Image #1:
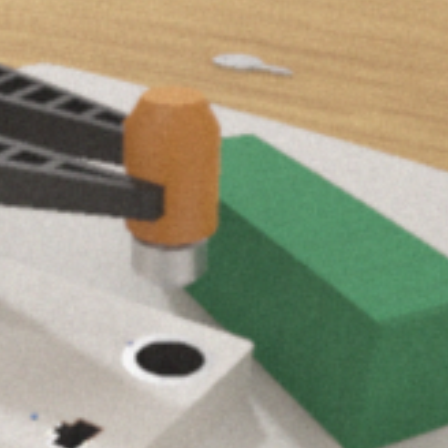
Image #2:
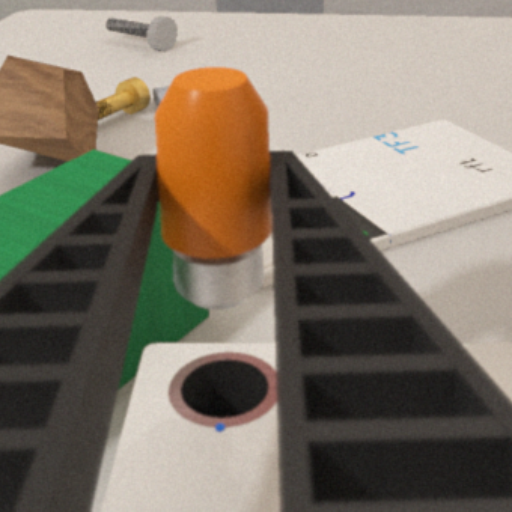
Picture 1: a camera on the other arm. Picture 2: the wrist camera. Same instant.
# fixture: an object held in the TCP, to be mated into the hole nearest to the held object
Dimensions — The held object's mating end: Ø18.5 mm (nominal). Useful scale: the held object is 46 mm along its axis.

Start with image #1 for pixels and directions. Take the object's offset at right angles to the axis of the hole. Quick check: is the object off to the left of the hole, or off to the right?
It's off to the left.
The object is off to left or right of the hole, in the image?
Left
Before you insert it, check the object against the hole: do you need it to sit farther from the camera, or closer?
Closer
